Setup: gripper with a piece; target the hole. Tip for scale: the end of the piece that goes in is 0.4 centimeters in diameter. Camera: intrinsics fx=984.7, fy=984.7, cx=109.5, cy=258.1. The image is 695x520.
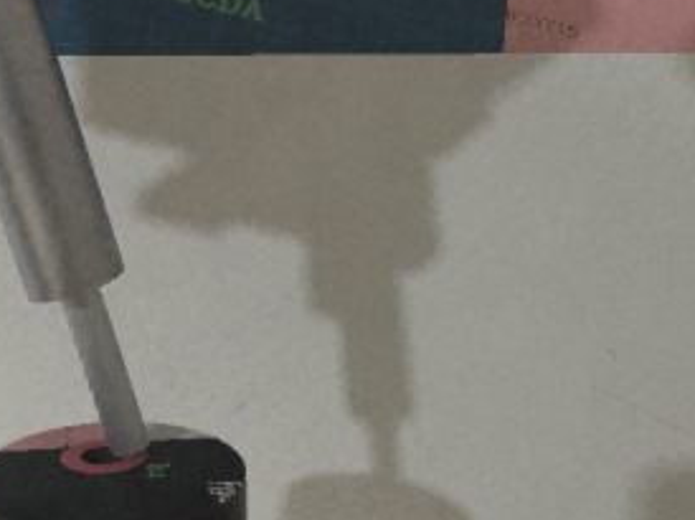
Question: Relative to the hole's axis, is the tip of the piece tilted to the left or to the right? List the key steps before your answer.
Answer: Tip at (132, 451)
30 mm back along its center line: (36, 162)
If it were straight, that would be at (116, 146)
The difference has a component of 81.1 px to the left
At about 10.83 px/mm, that's 81.1 / 10.83 = 7.5 mm
Its tail end leans asin(7.5 / 30) = 14° that way, so its tip points to the right
=> Right
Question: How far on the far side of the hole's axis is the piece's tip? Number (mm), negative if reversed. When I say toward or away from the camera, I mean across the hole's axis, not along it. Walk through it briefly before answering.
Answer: Tip at (132, 451), hole at (104, 455)
Gap along the axis ≈ 0.8 mm
Pushed straight in, it lands at (132, 459)
Its miss has a component of 5.3 px nearer to the camera
Scale that way ≈ 3.85 px/mm
Offset = 5.3 / 3.85 = 1.4 mm
=> -1.4
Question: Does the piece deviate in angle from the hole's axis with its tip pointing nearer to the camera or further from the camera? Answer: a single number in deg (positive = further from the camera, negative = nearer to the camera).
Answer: 2
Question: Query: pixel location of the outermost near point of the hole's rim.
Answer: (104, 465)
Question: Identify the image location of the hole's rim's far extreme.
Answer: (103, 446)
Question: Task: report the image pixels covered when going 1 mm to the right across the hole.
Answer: 10.0
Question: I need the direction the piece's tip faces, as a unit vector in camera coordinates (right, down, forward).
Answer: [0.30, 0.93, 0.22]
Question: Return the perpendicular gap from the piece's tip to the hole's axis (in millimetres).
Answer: 3.1 mm
